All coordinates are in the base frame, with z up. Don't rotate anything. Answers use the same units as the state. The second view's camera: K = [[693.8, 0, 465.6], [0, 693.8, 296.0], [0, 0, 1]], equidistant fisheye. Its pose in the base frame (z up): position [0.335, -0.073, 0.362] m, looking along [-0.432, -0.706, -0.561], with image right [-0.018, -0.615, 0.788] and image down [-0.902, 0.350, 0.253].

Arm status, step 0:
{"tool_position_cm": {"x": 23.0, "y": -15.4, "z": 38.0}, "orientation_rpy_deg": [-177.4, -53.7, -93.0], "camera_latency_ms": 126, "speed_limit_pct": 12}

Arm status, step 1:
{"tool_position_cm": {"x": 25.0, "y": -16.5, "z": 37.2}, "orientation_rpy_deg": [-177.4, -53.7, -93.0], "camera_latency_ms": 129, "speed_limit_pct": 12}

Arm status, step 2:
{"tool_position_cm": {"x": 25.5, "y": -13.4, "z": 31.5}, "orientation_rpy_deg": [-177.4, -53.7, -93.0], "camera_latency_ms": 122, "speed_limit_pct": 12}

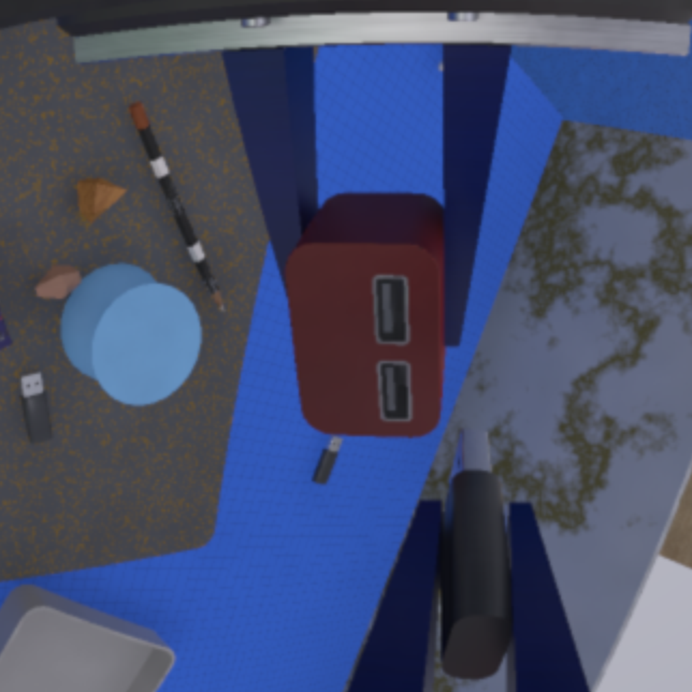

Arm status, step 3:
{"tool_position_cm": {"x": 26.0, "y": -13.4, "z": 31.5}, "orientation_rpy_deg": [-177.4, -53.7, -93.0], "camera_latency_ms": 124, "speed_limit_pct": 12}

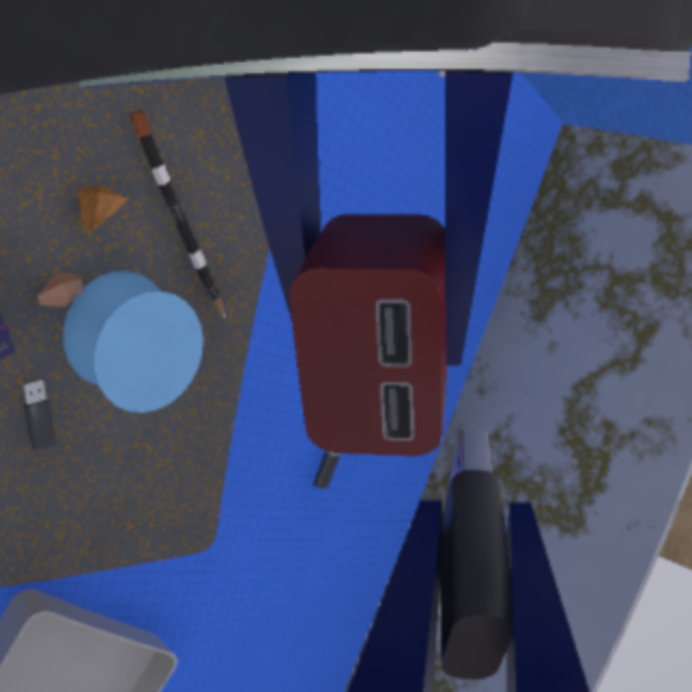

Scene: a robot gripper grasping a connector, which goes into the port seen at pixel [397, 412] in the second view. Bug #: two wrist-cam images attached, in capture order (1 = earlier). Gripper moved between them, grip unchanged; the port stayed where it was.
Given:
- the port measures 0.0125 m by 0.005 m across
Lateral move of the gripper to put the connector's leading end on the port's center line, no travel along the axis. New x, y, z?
{"x": 25.9, "y": -12.6, "z": 30.4}
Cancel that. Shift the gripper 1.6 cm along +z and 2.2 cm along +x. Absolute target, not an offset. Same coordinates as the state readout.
{"x": 28.2, "y": -13.4, "z": 33.1}
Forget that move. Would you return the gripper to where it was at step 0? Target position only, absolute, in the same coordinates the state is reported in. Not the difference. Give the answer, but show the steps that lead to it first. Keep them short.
Now at {"x": 26.0, "y": -13.4, "z": 31.5}
Move by {"x": -3.0, "y": -2.0, "z": 6.5}
x: 26.0 - 3.0 = 23.0
y: -13.4 - 2.0 = -15.4
z: 31.5 + 6.5 = 38.0
Final answer: {"x": 23.0, "y": -15.4, "z": 38.0}
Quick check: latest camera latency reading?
124 ms
